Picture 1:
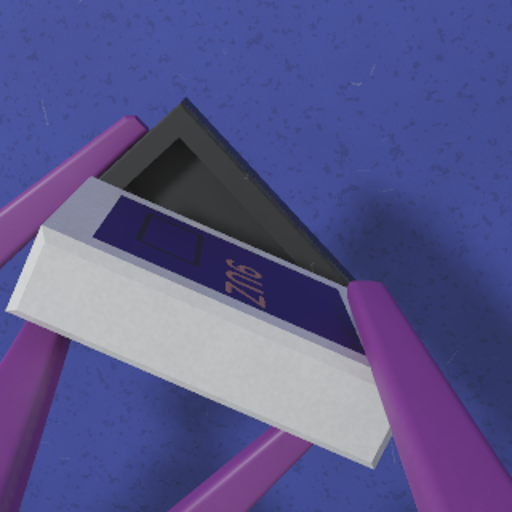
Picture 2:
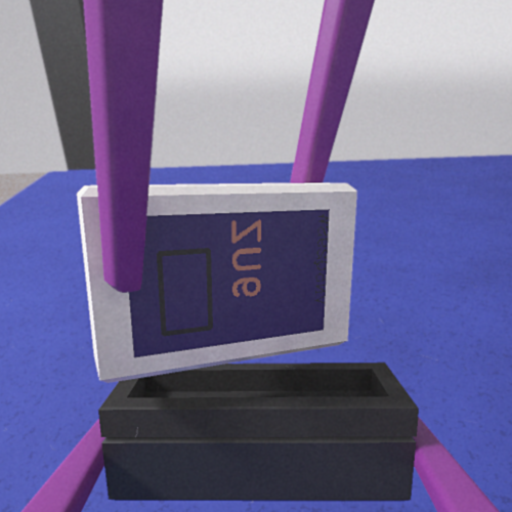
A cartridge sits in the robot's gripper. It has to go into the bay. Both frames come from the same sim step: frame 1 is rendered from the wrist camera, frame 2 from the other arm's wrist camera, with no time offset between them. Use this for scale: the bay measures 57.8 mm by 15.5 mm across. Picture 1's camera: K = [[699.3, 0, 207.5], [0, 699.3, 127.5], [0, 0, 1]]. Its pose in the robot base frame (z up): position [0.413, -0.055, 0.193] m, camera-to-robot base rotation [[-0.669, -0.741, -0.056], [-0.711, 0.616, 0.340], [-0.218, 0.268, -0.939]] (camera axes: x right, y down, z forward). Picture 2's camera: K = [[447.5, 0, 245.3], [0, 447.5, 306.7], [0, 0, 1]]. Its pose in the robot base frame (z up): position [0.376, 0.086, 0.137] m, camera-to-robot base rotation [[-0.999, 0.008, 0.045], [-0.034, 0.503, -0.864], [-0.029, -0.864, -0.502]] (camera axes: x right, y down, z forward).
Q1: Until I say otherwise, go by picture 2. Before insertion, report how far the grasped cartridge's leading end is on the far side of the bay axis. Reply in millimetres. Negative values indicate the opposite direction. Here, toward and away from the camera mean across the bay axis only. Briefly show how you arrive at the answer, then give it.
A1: Picture 2: leading end at [226, 353], bay at [256, 382]
Picture 1: leading end at [215, 266], bay at [249, 269]
Let g be the gap along the axis, d the offset away from picture 2's camera, and s the offset to the right in picture 2
s ≈ -6.9 mm
In picture 2 it looks 6.4 mm out along the axis: 0.91 g + 0.41 d + 0.01 s = 6.4
In picture 1 it looks -6.2 mm across the axis (right is positive): 0.79 d + 0.62 s = -6.2
Solving: g = 8.2 mm, d = -2.4 mm
So: -2.4
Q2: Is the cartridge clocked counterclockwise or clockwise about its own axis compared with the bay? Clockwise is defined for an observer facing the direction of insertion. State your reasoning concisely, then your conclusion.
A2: Across its leading end, its midline runs from [105, 372] to [326, 338]
Matched to the bay, that would run from [110, 353] to [343, 354]
So it's rolled about 23° counterclockwise
So: Counterclockwise
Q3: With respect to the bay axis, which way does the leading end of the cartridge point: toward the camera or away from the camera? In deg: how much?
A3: Away, 2 deg
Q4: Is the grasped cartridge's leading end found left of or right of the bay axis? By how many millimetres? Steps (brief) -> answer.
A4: Leading end at [226, 353], bay at [256, 382]
Gap along the axis ≈ 8.3 mm
Pushed straight in, it lands at [227, 387]
Its miss has a component of 29.7 px left
Scale that way ≈ 4.28 px/mm
Offset = 29.7 / 4.28 = 6.9 mm
So: Left, 6.9 mm
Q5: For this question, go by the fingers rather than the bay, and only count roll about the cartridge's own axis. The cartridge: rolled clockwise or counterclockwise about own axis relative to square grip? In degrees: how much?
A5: Clockwise, 25 deg
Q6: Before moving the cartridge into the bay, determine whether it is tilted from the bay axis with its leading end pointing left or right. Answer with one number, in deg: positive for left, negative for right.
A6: 1
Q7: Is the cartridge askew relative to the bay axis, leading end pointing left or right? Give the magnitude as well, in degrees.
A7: Left, 1 deg
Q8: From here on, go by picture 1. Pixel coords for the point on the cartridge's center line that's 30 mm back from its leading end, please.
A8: [211, 332]
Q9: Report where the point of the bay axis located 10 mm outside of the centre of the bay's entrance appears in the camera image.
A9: [251, 285]
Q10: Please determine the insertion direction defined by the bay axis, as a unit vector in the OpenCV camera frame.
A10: [0.02, -0.10, 1.00]
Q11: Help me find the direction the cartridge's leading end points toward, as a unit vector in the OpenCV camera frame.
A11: [0.03, -0.13, 0.99]
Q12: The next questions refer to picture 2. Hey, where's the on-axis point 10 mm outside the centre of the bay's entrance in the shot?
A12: [256, 342]
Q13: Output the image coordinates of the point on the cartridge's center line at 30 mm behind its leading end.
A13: [223, 219]
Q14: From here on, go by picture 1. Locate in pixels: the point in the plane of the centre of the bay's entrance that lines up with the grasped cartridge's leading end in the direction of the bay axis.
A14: [216, 253]
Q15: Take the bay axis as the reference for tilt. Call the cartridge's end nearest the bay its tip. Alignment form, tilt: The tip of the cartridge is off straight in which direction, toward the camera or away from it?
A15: The tip is off straight by 2° toward the camera.
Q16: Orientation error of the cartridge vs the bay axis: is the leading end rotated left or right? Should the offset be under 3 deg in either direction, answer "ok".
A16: ok
